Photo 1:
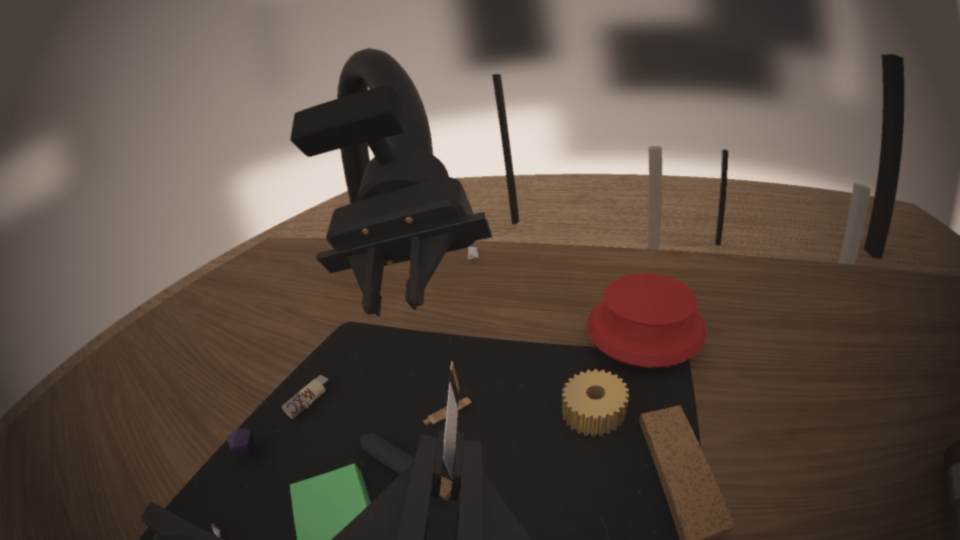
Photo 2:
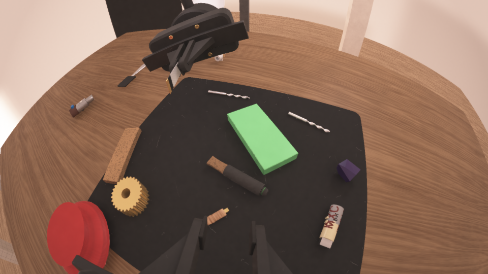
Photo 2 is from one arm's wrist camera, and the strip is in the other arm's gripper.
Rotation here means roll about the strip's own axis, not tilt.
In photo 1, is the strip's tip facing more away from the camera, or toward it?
away
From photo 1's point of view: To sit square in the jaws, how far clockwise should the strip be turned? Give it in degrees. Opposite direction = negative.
15
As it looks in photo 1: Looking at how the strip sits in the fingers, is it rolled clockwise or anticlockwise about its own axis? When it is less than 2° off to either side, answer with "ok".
anticlockwise
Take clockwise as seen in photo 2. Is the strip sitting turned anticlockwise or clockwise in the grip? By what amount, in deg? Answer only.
clockwise, 15°
